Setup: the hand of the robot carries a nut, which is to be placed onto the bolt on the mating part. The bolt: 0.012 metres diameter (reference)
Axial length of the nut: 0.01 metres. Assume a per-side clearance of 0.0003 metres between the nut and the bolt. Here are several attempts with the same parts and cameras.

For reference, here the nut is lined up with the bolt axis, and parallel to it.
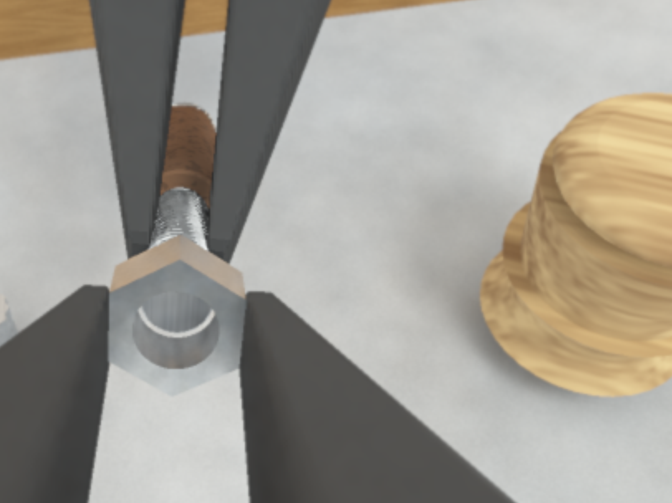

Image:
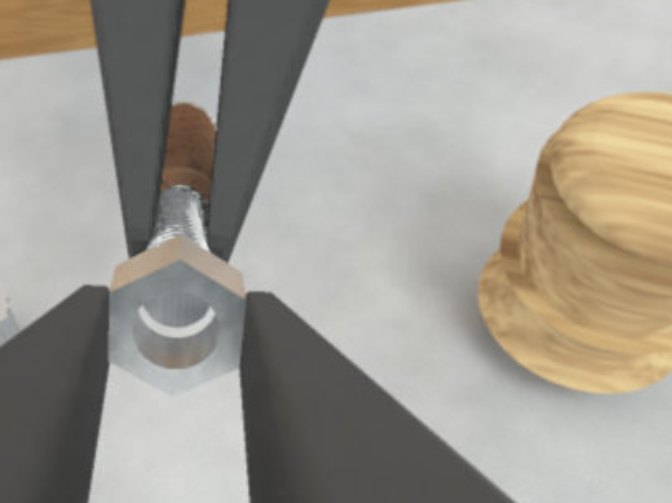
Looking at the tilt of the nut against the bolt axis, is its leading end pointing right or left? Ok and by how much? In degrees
0°
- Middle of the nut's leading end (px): (176, 301)
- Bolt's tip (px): (177, 296)
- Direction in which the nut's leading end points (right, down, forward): [0.02, -0.48, 0.88]
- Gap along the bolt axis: 1.9 mm
